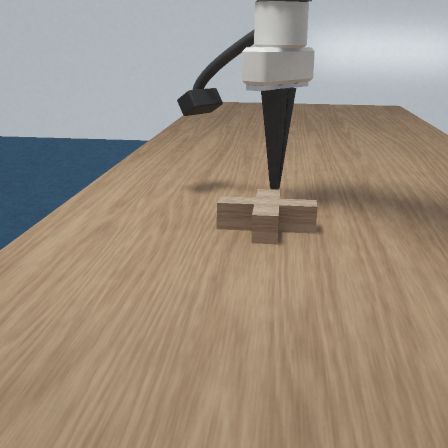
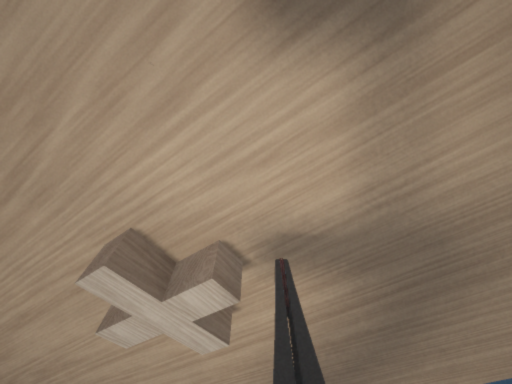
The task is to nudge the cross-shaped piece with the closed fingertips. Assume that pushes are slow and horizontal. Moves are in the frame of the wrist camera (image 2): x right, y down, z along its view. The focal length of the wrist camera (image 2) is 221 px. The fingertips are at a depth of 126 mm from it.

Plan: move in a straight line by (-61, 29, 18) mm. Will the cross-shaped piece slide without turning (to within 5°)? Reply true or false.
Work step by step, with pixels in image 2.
The push goes from (280, 263) to (184, 298).
In image 2, it goes mostly left.
The center of mass is at (170, 297). Projected to the push's height, it's at (166, 306).
The push's line passes through the center of mass.
Pushing left, through the center of mass, slides it with almost no turn.
Answer: true

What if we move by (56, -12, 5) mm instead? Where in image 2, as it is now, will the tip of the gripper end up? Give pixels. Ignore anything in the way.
(374, 239)

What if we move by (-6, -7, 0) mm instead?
(269, 251)
